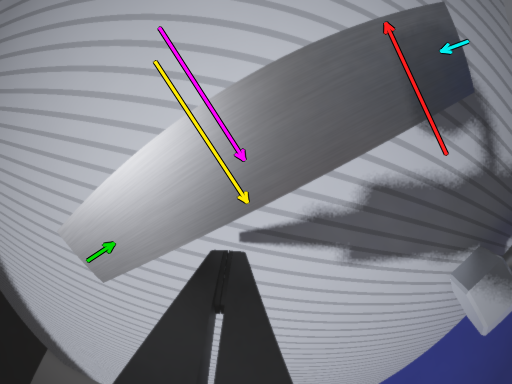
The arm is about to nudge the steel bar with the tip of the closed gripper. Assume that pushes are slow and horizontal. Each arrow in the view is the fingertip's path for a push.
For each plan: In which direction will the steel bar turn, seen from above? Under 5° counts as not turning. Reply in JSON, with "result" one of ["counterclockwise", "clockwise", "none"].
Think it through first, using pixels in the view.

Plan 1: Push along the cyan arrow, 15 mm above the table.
Center of mass: (234, 150)
Path: (467, 41) to (441, 51)
The line of the push goes through the center of mass.
That leaves almost no lever to turn it.
Answer: {"result": "none"}
